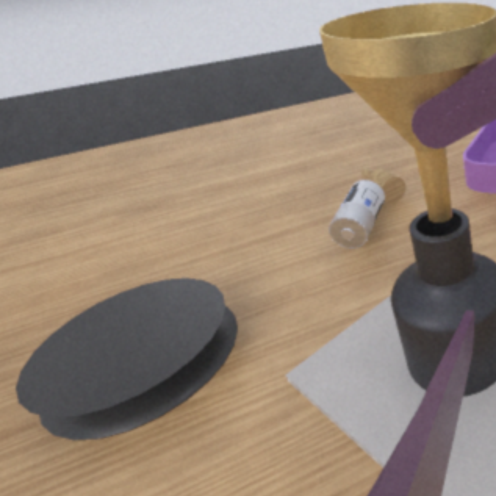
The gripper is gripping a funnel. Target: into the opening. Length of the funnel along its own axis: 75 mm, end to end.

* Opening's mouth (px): x=439, y=223
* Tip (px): x=440, y=215
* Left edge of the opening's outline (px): x=415, y=226
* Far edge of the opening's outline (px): x=437, y=210
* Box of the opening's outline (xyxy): [415, 210, 462, 237]
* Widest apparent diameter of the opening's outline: 47 px
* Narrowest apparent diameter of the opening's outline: 26 px
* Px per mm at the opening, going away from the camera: 1.4
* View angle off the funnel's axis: 57 degrees
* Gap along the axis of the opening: 1 mm
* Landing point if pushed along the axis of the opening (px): x=441, y=218
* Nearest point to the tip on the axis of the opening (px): x=438, y=220
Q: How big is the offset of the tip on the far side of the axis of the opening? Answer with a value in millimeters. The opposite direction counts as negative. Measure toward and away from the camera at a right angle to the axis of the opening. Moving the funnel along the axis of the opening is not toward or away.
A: +3
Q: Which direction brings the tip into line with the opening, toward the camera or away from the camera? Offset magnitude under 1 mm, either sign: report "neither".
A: Toward
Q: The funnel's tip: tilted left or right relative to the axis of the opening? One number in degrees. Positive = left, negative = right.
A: 0
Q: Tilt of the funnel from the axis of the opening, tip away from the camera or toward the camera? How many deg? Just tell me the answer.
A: 0 degrees
